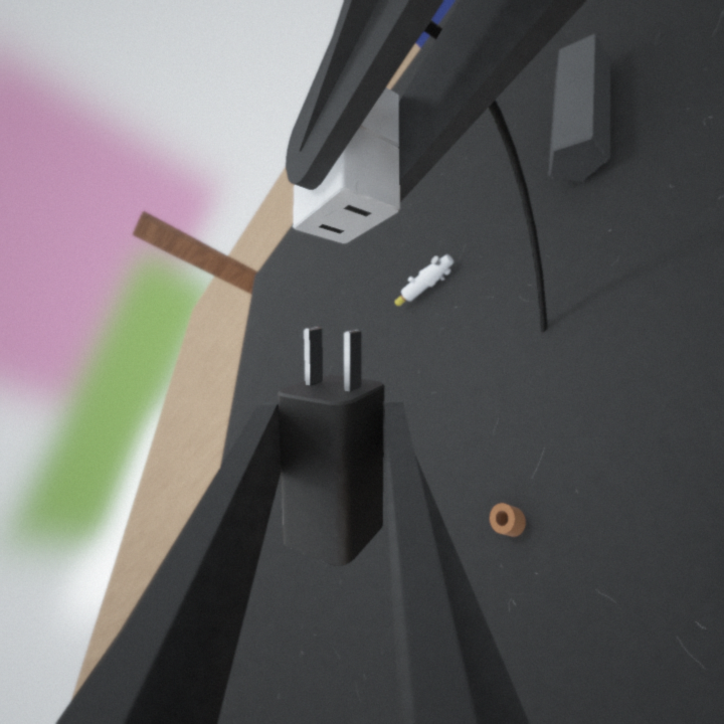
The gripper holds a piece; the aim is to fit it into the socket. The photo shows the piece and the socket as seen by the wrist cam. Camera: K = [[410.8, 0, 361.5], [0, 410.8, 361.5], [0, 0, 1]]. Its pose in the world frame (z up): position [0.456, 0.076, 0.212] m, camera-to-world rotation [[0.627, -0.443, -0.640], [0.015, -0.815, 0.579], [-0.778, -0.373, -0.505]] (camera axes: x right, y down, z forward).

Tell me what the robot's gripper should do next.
Tilt the piece's tail end 18° toward the viewer, pivoting on its leading end. Turn it 25° anticlockwise, as seen from its tail end. Move the piece 2.7 mm to the right and 4.4 mm toward the viewer. Then push it straight in.

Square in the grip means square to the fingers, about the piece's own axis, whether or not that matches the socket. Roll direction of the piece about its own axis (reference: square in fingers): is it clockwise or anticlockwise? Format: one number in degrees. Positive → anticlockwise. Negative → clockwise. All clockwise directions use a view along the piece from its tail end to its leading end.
29

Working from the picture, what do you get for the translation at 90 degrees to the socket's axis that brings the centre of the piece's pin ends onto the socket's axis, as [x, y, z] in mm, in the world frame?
[4.8, -1.9, 0.0]

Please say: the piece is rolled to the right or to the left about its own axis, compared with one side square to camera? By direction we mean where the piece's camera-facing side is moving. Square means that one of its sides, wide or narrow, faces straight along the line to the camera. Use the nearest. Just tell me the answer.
left

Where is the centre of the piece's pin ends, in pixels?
(332, 329)

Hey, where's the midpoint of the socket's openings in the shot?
(344, 220)

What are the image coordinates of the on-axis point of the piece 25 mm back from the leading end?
(333, 418)

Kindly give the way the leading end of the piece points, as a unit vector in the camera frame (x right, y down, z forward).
[0.00, -0.98, -0.19]

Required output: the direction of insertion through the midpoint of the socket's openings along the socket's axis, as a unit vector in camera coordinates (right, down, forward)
[0.00, -0.99, 0.13]

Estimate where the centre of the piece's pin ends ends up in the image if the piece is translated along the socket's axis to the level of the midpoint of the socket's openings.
(334, 227)
